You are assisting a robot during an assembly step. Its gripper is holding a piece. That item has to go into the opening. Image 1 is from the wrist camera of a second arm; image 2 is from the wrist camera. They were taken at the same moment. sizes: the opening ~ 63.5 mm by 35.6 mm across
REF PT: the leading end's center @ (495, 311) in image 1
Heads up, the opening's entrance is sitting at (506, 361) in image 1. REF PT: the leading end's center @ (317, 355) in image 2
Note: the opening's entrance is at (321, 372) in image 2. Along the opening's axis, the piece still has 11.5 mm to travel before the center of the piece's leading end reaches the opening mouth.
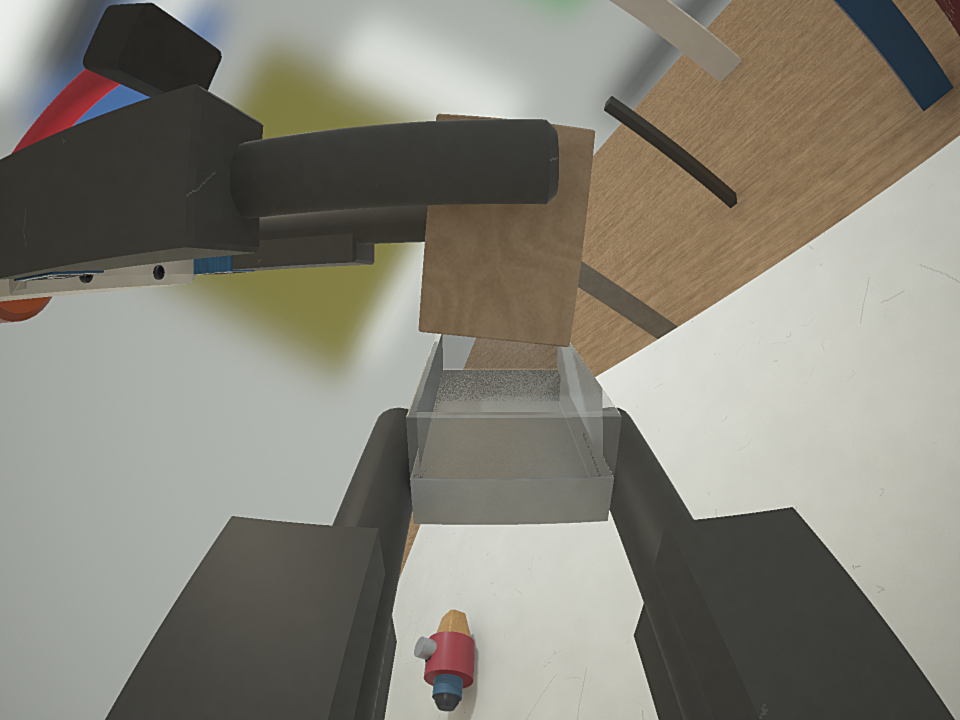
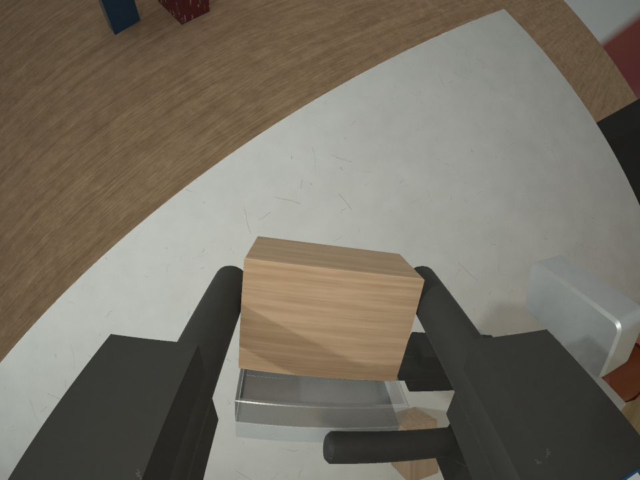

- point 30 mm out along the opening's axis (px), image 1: (507, 235)
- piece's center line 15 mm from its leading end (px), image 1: (502, 250)
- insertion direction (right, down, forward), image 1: [0.00, 0.96, 0.29]
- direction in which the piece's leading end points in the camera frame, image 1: [-0.09, 0.95, 0.29]
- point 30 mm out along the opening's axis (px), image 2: (333, 313)
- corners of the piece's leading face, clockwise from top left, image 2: (250, 328), (379, 341), (395, 381), (238, 368)
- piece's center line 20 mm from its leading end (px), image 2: (324, 310)
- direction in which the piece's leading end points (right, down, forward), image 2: [-0.14, 0.96, 0.24]
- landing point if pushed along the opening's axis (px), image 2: (313, 376)
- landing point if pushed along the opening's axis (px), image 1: (495, 356)

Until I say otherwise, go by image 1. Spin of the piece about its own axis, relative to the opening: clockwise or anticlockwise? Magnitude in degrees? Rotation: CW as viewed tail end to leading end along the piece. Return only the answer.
3 degrees clockwise

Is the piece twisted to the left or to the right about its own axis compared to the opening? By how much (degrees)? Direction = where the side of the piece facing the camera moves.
3 degrees left

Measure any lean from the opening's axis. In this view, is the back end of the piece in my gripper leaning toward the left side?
No

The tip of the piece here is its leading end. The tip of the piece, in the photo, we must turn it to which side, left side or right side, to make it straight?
right

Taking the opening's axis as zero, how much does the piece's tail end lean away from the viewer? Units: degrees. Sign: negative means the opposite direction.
0

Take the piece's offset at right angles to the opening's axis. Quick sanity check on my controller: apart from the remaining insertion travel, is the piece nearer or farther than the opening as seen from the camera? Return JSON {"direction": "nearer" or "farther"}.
{"direction": "farther"}

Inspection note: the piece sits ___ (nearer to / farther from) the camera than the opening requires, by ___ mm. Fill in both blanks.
Farther from, 3.6 mm

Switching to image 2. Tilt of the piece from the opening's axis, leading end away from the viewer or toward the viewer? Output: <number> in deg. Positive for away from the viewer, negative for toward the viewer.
-5
